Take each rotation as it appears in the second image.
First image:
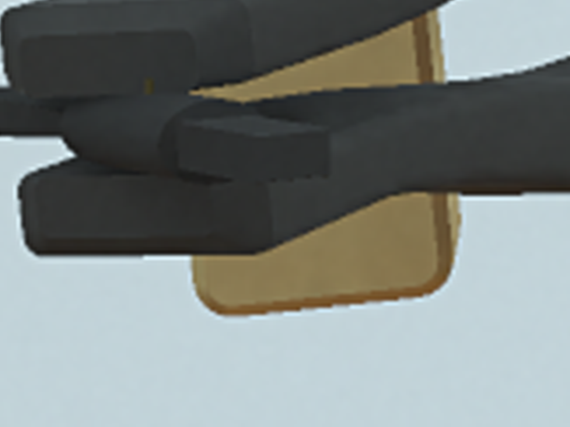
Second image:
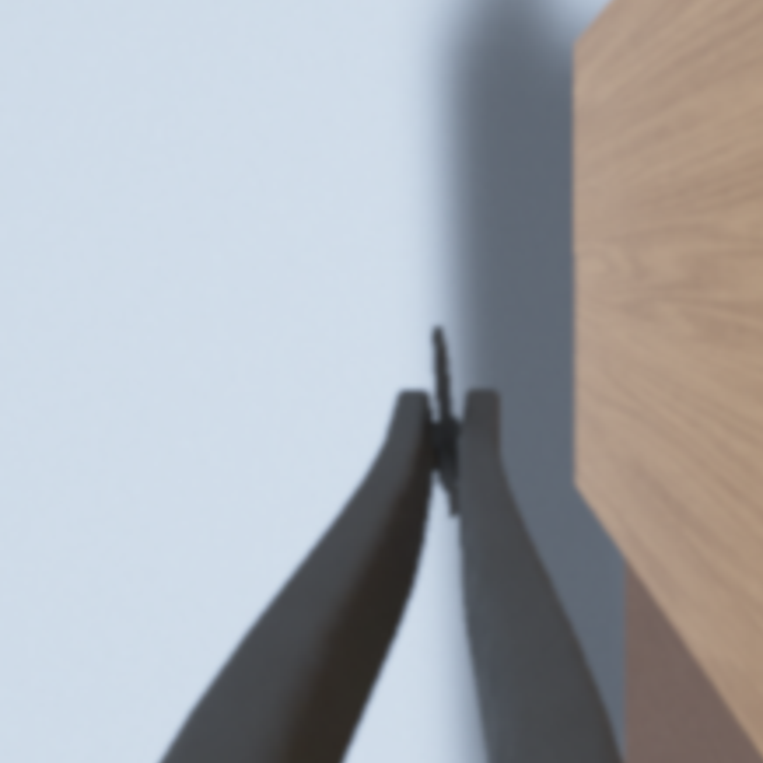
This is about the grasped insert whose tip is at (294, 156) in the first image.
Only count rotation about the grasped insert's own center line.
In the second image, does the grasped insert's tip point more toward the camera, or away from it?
Away

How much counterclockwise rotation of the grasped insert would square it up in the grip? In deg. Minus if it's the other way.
-5

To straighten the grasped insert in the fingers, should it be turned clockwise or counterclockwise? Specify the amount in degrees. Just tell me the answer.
Clockwise, 5 degrees
